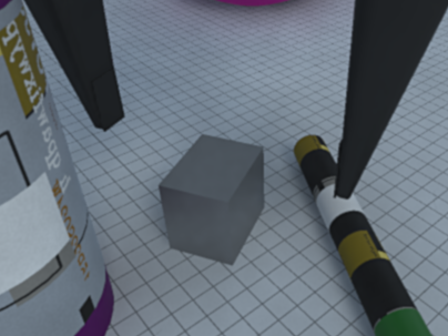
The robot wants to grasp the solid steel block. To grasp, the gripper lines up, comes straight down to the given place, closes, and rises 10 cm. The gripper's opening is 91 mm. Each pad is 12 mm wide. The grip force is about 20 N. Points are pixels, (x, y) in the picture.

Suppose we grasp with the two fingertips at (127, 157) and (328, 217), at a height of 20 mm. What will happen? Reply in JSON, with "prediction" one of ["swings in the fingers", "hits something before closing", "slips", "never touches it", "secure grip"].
{"prediction": "secure grip"}
